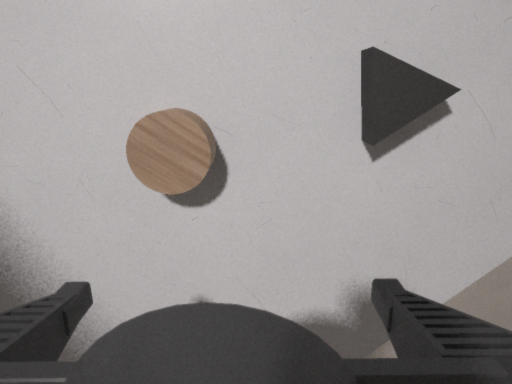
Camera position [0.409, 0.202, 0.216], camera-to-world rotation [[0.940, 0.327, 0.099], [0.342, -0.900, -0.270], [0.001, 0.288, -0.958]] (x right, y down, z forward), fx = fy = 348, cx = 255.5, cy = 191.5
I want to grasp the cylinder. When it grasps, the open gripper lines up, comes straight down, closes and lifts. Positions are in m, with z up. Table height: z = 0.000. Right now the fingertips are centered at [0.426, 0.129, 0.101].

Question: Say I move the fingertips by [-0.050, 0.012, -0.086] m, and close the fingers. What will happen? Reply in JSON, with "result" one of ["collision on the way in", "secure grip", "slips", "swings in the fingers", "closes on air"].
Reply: {"result": "secure grip"}

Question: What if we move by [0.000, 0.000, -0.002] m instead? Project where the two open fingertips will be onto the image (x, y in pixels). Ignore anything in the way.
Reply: [95, 289] and [369, 286]

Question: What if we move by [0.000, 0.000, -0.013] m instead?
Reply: [106, 274] and [360, 272]

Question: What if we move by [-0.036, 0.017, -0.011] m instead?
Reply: [23, 212] and [296, 209]

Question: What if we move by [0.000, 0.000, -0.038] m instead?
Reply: [128, 248] and [345, 245]
